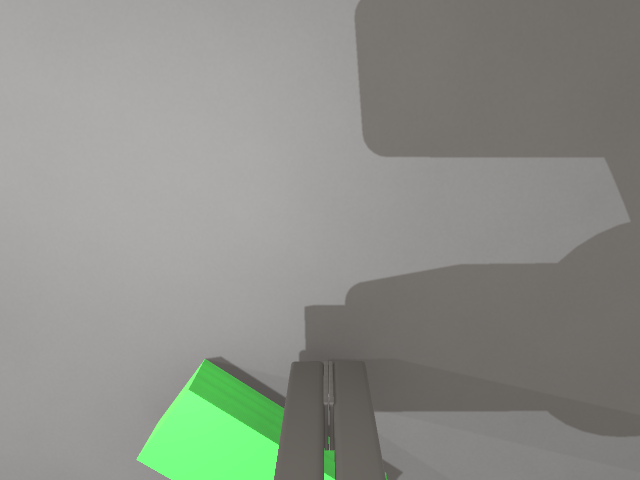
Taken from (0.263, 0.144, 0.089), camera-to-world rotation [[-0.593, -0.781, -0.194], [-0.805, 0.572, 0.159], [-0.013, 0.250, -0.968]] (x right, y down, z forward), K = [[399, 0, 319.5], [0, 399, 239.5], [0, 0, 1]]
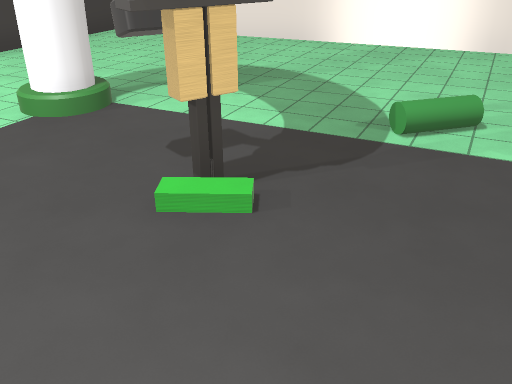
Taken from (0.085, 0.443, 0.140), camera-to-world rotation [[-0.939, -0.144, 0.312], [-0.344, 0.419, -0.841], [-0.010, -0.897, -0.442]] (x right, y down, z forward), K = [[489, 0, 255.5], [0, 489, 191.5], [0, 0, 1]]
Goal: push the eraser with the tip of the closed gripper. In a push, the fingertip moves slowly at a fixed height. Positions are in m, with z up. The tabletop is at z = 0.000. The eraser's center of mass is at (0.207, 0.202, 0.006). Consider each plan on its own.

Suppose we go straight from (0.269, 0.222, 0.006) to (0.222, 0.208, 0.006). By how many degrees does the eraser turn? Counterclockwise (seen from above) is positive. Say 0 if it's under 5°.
0

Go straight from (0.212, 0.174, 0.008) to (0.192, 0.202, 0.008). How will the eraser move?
It slides, and turns clockwise by about 40° (seen from above).

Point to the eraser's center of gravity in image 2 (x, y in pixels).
(206, 194)

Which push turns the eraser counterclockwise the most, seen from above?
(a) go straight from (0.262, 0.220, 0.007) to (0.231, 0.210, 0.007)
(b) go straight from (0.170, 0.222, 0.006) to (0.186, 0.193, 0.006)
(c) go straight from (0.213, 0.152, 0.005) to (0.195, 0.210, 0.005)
(b)

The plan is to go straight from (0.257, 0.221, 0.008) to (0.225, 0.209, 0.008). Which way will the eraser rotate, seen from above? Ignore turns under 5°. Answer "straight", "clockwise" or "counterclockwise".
straight

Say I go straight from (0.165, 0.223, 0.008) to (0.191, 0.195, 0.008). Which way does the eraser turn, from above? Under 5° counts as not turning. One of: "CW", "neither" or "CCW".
CCW

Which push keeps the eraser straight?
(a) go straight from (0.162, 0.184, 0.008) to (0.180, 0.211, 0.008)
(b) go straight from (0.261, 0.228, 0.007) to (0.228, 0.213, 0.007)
(b)

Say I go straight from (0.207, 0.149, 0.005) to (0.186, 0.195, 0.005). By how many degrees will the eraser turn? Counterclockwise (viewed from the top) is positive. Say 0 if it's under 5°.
-30

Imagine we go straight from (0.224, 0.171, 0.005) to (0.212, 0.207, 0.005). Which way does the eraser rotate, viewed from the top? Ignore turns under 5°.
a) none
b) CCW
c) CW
b

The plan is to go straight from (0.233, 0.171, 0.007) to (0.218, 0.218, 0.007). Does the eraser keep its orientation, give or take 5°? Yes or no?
No

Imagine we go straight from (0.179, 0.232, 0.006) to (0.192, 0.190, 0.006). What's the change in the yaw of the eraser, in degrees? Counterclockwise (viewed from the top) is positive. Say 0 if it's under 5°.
40

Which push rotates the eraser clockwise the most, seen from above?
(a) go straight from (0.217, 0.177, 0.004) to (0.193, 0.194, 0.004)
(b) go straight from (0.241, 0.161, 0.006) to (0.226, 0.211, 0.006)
(a)
